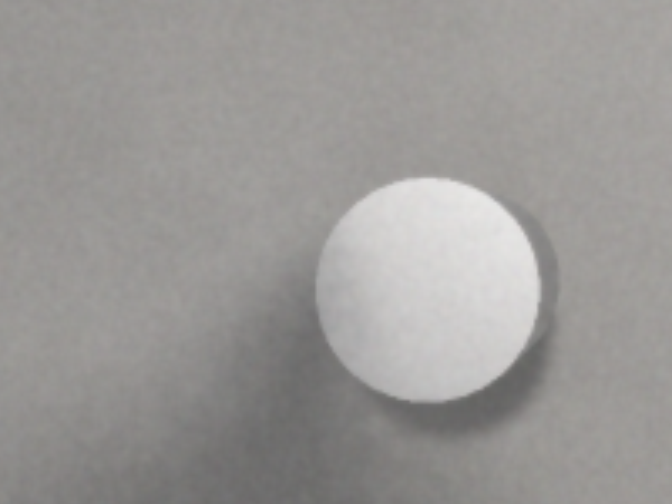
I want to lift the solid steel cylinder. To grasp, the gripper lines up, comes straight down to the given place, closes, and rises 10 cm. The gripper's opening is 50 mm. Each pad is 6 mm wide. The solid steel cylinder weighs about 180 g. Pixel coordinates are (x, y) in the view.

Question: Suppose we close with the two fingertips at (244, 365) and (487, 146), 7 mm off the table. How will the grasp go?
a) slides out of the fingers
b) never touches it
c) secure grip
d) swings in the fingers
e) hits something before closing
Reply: a
